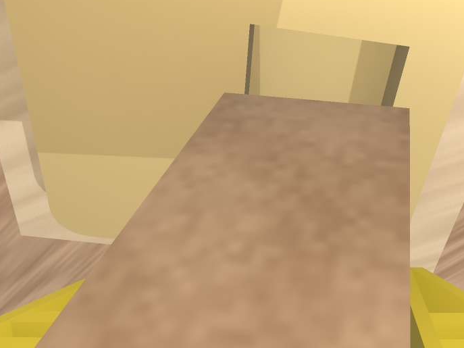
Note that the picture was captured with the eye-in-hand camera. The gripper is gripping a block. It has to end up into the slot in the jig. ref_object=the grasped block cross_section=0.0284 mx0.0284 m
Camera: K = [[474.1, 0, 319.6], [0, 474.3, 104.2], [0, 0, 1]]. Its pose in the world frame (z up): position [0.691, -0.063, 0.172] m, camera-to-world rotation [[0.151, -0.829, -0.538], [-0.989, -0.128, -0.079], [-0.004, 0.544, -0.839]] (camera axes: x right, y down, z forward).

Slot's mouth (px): (318,102)
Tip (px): (314,175)
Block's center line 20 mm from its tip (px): (287,268)
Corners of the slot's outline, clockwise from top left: (249,23), (409,46), (375,167), (240,151)
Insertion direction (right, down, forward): [0.00, -0.54, 0.84]
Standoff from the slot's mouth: 0.0219 m
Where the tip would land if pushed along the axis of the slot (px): (315,103)
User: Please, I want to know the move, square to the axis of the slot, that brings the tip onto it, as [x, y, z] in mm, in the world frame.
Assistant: [0.3, -0.5, 0.0]
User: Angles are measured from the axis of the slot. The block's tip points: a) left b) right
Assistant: b
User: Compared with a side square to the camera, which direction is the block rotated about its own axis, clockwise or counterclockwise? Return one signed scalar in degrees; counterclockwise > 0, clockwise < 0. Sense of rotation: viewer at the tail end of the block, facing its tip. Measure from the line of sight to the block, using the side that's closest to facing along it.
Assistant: 13
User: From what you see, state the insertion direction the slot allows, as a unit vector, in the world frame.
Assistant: [0.00, 0.00, -1.00]
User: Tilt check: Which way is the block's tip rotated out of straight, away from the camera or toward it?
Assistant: The tip is rotated 4° away from the camera.
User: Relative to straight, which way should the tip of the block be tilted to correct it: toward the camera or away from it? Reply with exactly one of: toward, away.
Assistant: toward
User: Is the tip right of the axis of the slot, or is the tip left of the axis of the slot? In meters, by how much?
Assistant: 0.0006 m left
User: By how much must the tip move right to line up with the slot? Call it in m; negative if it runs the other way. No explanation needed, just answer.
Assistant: 0.0006
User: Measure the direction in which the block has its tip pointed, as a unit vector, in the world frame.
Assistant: [-0.05, -0.17, -0.98]
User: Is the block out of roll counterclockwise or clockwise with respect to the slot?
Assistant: Counterclockwise
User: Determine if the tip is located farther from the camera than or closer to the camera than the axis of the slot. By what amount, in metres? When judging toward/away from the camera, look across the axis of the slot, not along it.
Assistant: 0.0002 m farther
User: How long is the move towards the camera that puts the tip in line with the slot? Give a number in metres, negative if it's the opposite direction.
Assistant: 0.0002
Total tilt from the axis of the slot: 10°
